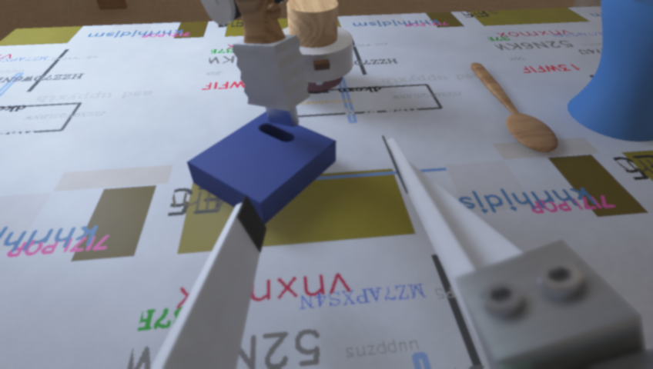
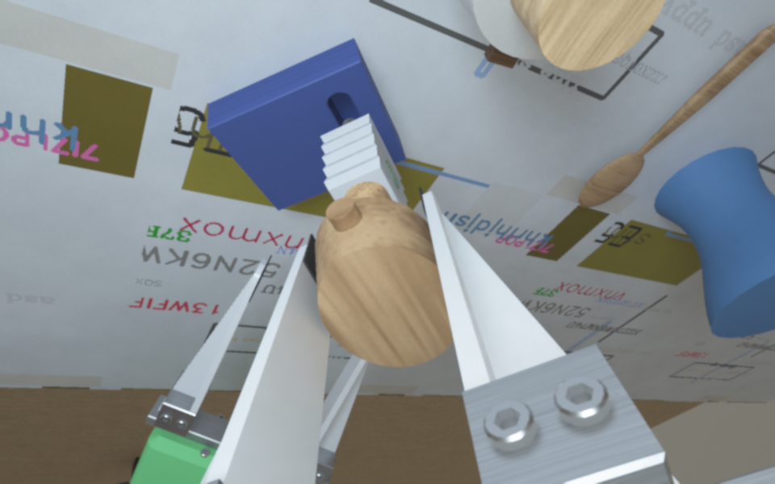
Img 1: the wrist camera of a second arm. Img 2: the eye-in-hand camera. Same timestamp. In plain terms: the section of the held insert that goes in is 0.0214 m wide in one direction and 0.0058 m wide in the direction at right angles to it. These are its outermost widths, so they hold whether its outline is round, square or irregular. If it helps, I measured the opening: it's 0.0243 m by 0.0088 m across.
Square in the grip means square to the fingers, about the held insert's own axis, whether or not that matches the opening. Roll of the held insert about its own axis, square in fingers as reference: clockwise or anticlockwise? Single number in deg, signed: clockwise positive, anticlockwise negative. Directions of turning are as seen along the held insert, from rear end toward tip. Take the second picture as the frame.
0

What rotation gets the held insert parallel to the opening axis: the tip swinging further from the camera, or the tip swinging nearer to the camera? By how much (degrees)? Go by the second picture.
11° nearer

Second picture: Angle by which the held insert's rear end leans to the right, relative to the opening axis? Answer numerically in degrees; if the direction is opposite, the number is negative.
-1

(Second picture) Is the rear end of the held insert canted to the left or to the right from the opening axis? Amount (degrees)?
1° left

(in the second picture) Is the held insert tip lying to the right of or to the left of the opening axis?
right

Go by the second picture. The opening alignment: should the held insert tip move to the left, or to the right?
left

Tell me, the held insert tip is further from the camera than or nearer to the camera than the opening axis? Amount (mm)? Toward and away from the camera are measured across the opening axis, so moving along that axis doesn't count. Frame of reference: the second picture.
4.8 mm further

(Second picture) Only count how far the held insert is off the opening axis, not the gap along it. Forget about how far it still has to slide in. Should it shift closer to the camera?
Yes
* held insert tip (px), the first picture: (283, 122)
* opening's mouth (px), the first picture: (276, 132)
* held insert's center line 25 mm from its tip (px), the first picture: (273, 79)
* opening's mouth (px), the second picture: (347, 118)
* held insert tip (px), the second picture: (359, 140)
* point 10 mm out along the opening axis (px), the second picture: (351, 135)
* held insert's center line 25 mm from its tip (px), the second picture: (365, 175)
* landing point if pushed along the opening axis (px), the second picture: (355, 126)
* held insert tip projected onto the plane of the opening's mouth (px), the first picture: (284, 134)

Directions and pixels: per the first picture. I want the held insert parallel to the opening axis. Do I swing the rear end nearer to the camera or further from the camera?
nearer

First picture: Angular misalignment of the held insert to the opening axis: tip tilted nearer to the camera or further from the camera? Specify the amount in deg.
9° nearer

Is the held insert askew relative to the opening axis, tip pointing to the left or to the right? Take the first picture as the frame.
right

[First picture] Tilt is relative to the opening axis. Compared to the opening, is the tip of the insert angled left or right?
Right.
